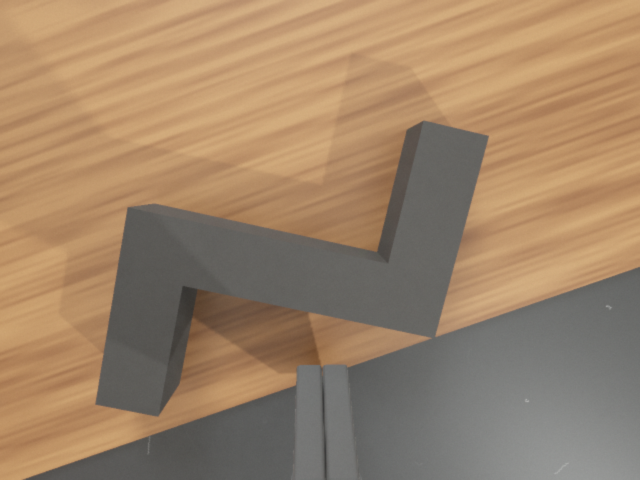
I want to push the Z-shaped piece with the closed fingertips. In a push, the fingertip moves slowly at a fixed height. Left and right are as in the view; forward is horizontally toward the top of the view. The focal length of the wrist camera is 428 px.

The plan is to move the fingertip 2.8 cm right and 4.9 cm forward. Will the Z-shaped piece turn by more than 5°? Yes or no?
Yes

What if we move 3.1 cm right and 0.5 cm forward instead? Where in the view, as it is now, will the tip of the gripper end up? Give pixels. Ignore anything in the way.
[443, 365]

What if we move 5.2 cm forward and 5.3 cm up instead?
[333, 178]
